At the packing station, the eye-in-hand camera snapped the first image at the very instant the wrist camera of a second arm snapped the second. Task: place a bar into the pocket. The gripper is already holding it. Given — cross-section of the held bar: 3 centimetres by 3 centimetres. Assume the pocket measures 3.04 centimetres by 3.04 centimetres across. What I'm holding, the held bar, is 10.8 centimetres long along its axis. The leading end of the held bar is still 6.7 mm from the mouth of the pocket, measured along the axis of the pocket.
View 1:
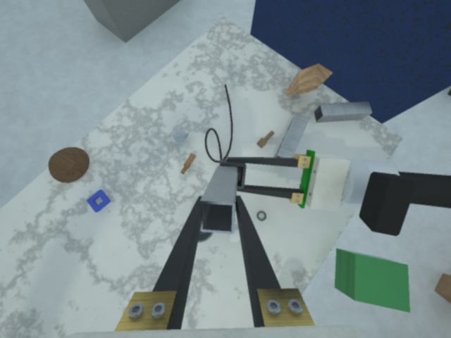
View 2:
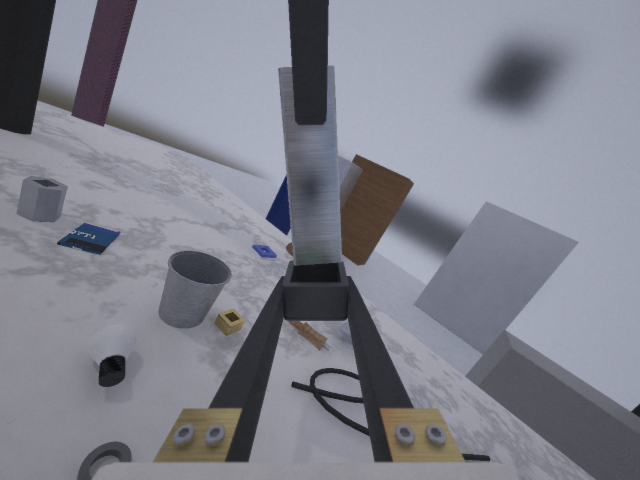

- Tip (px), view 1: (227,176)
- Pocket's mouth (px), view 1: (232,176)
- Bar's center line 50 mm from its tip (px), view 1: (223,190)
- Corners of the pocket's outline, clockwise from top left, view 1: (222,165), (243,166), (241,186), (221,185)
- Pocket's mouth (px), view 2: (315,271)
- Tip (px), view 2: (317,257)
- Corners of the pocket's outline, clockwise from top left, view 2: (294,262), (337,262), (341,282), (289,282)
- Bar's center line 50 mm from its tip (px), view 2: (312,180)
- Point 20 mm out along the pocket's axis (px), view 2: (315,242)
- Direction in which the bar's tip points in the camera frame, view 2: [0.06, 0.98, 0.20]
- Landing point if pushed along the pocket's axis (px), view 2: (317,266)
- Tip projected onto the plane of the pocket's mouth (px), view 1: (226,175)
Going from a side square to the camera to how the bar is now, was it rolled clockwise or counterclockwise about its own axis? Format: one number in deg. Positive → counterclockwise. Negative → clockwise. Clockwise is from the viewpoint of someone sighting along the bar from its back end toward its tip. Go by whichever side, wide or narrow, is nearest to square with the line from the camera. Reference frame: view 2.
1.2
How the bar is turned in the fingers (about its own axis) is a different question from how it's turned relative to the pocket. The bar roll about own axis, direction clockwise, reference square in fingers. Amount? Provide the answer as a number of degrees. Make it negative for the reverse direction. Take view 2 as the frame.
1.6
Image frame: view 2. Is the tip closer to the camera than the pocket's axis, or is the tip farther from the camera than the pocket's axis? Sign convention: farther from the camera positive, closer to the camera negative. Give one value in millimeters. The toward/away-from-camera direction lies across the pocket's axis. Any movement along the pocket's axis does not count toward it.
7.8
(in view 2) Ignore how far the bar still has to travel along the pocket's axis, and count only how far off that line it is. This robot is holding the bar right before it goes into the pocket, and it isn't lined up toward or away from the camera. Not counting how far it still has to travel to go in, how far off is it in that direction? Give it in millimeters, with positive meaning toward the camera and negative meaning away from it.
-7.8 mm
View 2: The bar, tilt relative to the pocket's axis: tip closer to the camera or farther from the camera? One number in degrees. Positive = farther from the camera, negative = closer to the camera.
-6.1
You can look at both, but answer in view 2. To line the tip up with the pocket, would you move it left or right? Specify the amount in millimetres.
Left, 0.9 mm
